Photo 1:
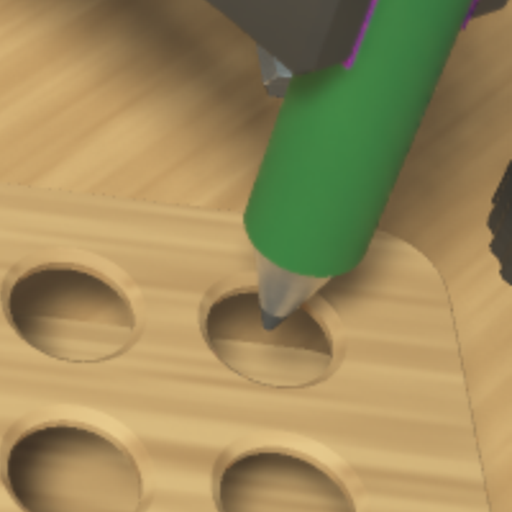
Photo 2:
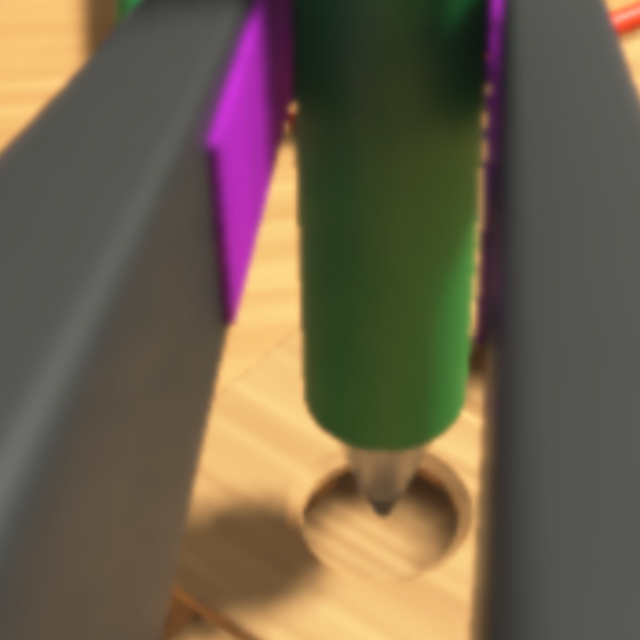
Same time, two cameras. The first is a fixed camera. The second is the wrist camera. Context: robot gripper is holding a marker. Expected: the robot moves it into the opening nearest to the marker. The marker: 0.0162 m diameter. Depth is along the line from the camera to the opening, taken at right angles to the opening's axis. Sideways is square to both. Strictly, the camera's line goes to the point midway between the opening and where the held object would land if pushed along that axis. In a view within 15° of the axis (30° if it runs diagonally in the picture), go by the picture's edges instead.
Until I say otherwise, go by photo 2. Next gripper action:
It's lined up and straight, so slide it straight in.
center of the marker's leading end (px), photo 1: (268, 326)
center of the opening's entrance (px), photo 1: (272, 328)
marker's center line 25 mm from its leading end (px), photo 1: (314, 207)
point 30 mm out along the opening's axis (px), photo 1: (330, 182)
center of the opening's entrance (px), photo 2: (379, 509)
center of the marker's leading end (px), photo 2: (382, 512)
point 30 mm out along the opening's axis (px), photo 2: (378, 323)
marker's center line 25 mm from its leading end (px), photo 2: (385, 361)
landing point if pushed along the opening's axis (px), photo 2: (382, 513)
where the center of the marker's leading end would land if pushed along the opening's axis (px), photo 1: (268, 327)
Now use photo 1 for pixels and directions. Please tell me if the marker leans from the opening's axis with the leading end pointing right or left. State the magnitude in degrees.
0°
